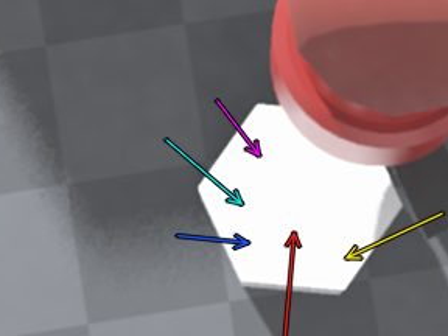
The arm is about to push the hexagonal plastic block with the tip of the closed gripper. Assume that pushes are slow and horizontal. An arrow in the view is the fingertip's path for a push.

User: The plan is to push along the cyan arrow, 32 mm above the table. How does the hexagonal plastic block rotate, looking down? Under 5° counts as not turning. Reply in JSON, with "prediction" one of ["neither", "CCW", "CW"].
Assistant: {"prediction": "CCW"}
